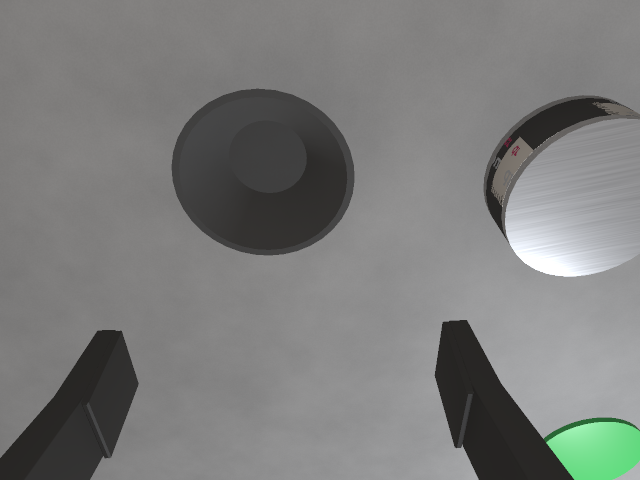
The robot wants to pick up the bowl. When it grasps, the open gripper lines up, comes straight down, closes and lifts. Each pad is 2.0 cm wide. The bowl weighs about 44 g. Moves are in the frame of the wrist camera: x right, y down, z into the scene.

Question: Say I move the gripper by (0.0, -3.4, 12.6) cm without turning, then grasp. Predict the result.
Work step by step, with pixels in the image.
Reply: Open fingertips: (224, 236) and (381, 232)
Their height above the table: 2.0 cm
Way in: a finger hits the bowl at (219, 242).
Answer: A finger hits the bowl on the way in.

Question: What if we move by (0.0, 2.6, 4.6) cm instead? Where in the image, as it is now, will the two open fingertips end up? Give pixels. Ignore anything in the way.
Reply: (179, 399) and (407, 393)

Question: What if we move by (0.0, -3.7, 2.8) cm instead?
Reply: (164, 222) and (417, 215)

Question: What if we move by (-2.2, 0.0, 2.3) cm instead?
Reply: (87, 340) and (349, 333)

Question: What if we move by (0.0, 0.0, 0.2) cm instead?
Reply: (134, 355) and (436, 347)

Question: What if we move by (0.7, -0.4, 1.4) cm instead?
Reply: (172, 332) and (449, 324)
